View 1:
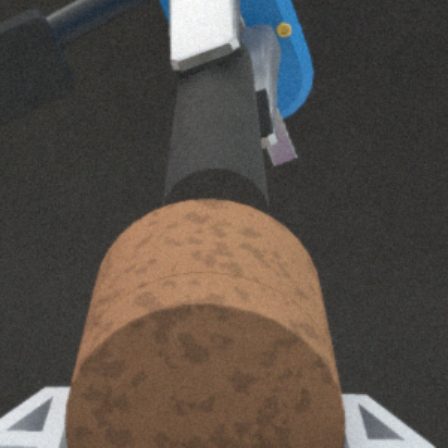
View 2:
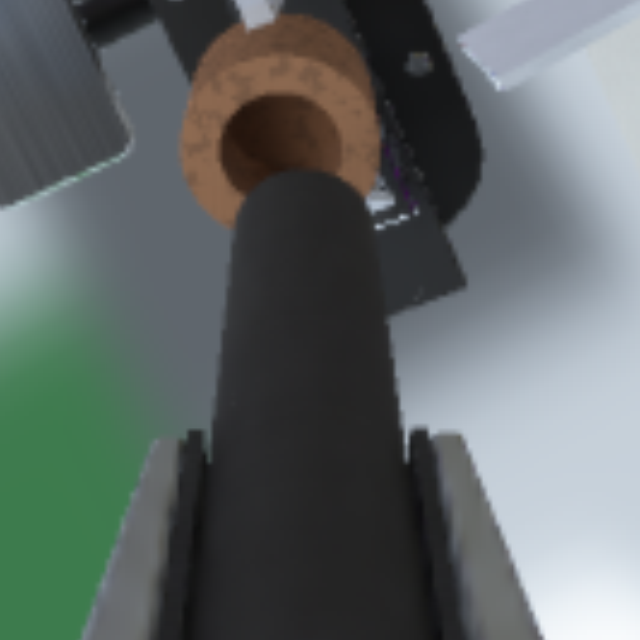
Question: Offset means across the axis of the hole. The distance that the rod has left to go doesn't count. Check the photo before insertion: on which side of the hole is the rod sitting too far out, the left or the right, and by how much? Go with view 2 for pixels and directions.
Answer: The right, 3.4 mm
